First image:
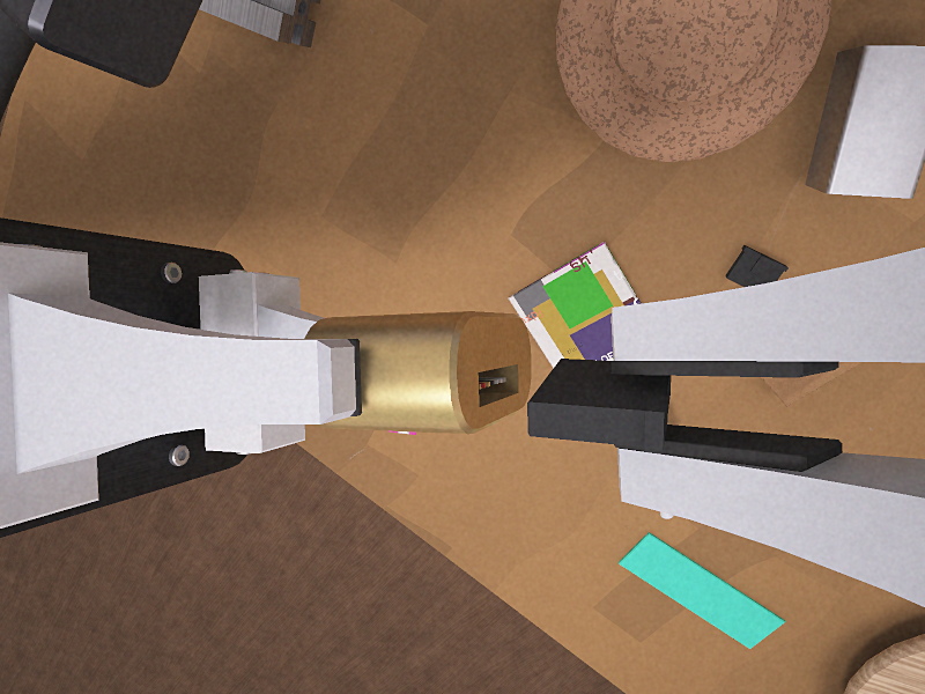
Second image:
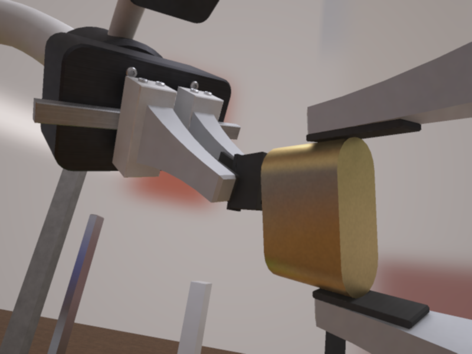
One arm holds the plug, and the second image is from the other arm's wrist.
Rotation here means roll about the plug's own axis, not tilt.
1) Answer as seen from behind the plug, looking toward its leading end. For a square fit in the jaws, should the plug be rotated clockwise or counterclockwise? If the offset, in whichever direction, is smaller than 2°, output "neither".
clockwise
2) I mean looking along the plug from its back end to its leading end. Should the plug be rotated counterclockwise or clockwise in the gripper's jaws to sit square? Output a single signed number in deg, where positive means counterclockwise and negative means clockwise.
-13
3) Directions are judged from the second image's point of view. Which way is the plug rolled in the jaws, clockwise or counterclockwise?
clockwise
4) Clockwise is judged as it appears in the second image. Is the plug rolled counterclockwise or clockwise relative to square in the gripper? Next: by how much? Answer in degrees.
clockwise, 13°
